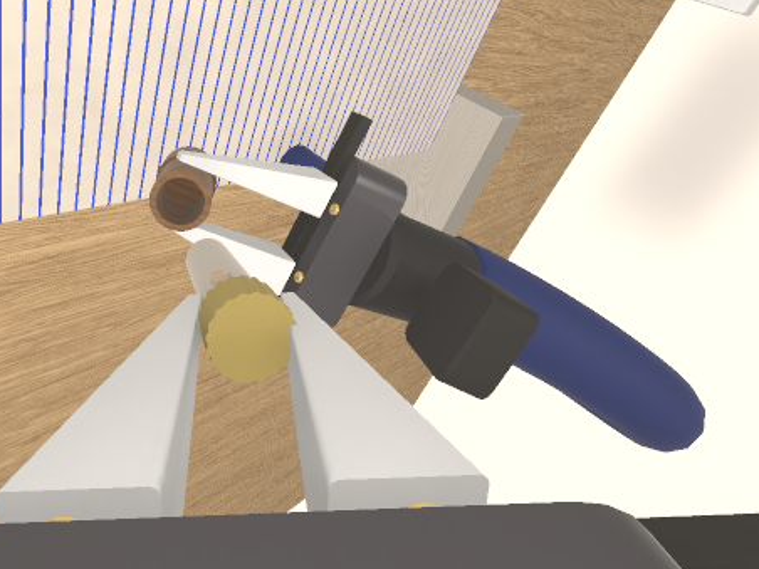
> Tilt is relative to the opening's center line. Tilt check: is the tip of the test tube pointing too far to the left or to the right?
left
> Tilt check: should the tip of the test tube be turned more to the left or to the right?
right
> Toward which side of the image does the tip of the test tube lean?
Left
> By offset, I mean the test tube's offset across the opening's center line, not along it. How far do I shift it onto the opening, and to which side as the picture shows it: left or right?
12.3 mm to the left
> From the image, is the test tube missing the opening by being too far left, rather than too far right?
No
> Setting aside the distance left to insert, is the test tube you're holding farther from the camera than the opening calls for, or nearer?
Farther
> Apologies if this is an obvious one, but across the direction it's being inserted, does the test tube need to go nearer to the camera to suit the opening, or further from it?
nearer
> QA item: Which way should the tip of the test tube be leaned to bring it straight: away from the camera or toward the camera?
The tip should be leaned 9° toward the camera.
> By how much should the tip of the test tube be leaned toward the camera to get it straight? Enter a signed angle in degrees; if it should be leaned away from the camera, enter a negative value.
9°
